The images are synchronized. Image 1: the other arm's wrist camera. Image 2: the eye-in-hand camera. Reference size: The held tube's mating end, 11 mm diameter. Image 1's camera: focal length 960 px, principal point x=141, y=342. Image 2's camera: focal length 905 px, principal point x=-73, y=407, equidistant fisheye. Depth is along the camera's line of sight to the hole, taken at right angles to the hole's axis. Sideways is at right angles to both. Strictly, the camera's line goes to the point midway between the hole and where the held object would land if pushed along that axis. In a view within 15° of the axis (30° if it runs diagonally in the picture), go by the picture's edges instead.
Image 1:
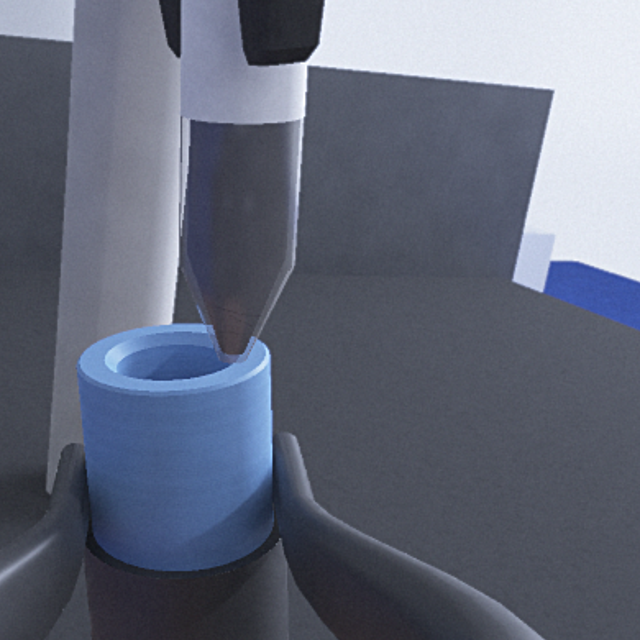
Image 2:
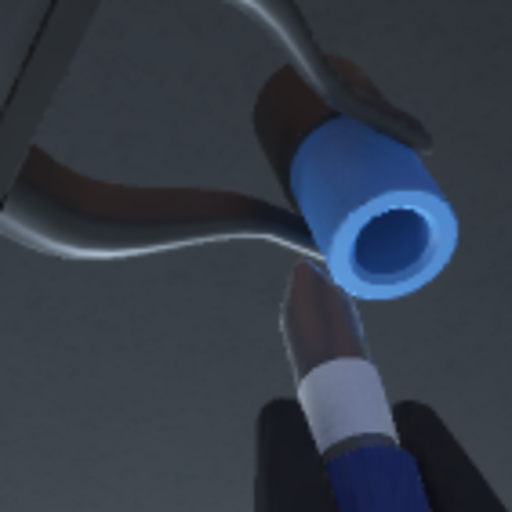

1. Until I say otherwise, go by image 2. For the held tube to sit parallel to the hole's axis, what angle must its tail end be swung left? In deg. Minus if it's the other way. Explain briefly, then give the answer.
Tip at x=301, y=264
30 mm back along its center line: x=349, y=425
If it were straight, that would be at x=362, y=416
The difference has a component of 15.5 px left
At about 7.78 px/mm, that's 15.5 / 7.78 = 2.0 mm
Its tail end leans asin(2.0 / 30) = 4° that way, so its tip points right
Final answer: -4
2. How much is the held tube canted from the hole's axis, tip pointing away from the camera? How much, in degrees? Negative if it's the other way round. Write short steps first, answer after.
If it were straight, the held tube would be seen about 43° from end-on
It's seen about 45° from end-on
Its tail end leans 45 - 43 = 2° farther from the camera, so its tip points closer to the camera
Final answer: -2
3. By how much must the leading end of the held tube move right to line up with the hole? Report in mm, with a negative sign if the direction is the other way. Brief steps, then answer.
Tip at x=301, y=264, hole at x=394, y=247
Gap along the axis ≈ 5.6 mm
Pushed straight in, it lands at x=291, y=241
Its miss has a component of 90.1 px left
Scale that way ≈ 6.27 px/mm
Offset = 90.1 / 6.27 = 14.4 mm
Final answer: 14.4
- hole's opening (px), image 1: x=172, y=354
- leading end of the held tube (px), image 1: x=232, y=358
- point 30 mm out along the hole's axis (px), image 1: x=156, y=91
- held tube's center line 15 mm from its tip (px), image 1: x=238, y=208
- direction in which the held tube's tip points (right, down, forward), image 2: [0.06, -0.78, 0.63]
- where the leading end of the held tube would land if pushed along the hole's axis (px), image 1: x=234, y=410
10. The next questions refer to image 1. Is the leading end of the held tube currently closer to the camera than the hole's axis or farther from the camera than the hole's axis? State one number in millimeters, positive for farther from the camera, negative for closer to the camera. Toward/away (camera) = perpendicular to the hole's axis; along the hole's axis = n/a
-16.8
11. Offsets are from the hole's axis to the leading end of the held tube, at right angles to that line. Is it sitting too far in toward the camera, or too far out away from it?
Too far in toward the camera
